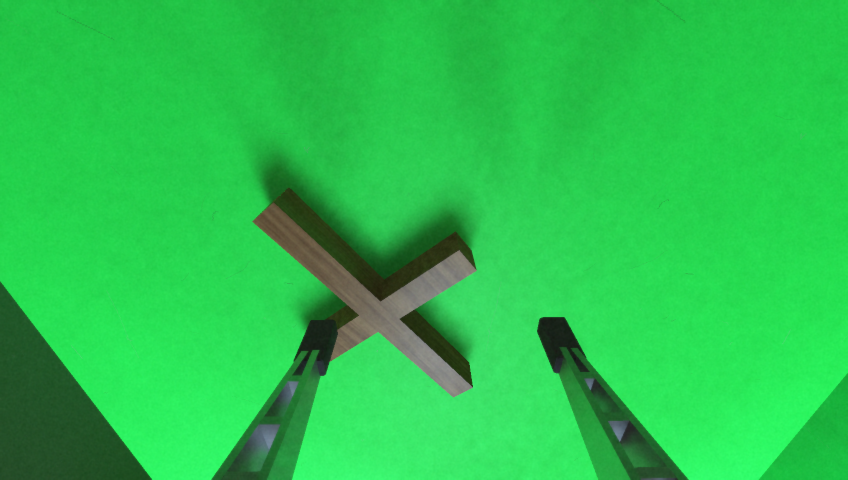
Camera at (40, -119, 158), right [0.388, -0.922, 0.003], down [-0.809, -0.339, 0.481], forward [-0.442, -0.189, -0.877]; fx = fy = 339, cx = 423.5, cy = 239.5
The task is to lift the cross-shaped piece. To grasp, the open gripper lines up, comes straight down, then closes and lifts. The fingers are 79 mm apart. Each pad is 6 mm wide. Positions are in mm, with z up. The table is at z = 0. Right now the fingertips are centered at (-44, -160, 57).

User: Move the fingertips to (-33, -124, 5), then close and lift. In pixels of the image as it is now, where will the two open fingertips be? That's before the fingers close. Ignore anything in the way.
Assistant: (295, 215) and (455, 213)

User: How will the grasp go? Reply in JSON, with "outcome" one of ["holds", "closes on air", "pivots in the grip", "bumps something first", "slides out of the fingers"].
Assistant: {"outcome": "bumps something first"}
